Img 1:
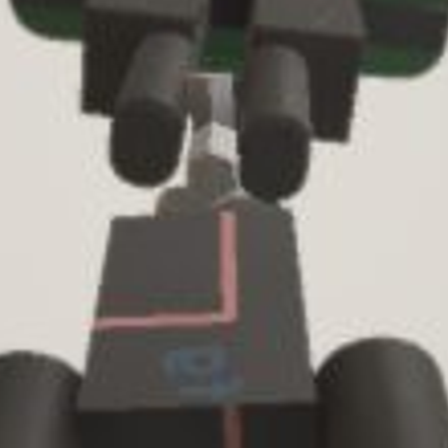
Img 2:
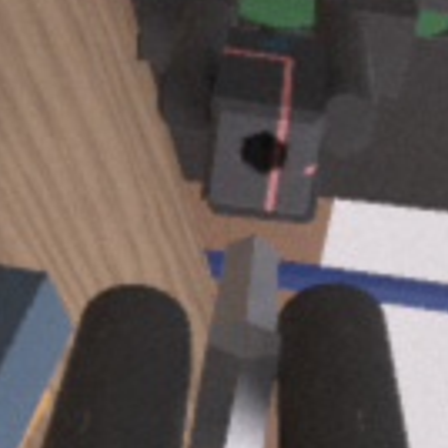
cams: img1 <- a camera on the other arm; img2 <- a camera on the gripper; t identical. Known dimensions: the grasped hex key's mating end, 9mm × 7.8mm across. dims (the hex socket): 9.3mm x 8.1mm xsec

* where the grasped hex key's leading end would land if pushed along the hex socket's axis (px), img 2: (262, 153)
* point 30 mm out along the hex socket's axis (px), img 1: (212, 178)
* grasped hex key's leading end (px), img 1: (212, 177)
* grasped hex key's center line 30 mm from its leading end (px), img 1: (214, 147)

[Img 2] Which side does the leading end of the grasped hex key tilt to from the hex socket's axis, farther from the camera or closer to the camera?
farther
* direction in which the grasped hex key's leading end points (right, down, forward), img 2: [0.01, -0.14, 0.99]
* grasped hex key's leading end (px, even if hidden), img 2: (250, 260)
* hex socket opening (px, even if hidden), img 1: (210, 301)
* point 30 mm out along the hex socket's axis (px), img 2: (250, 260)
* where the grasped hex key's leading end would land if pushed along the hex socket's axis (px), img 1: (210, 301)
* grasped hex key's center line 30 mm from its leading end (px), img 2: (239, 353)
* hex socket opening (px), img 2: (263, 153)

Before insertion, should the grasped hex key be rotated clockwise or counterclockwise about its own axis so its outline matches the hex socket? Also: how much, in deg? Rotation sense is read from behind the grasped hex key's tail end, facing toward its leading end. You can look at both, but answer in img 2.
counterclockwise, 1°

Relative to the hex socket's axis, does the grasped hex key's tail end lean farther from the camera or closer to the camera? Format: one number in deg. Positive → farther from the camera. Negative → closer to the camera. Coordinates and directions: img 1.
19

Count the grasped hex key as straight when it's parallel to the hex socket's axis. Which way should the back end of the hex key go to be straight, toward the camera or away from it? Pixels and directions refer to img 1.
Toward the camera, by 19°.
